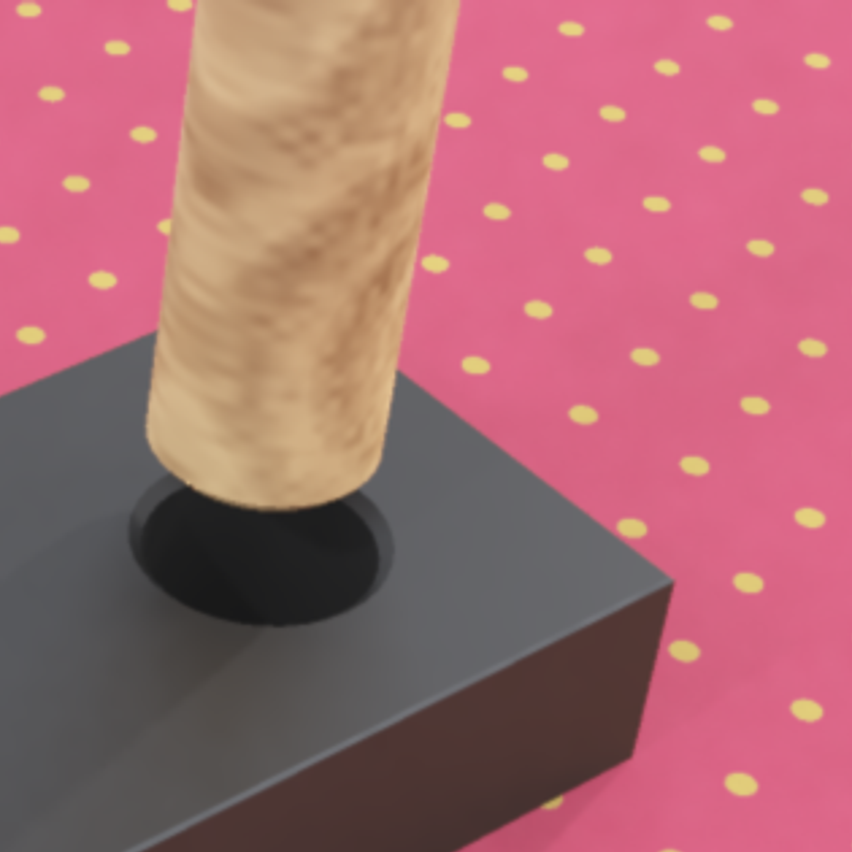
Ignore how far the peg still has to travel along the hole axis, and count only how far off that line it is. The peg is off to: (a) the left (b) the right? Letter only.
a
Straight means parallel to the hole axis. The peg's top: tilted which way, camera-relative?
Away from the camera.
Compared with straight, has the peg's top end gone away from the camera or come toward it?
Away
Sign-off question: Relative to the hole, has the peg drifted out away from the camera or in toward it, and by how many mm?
Out away from the camera, 4.9 mm
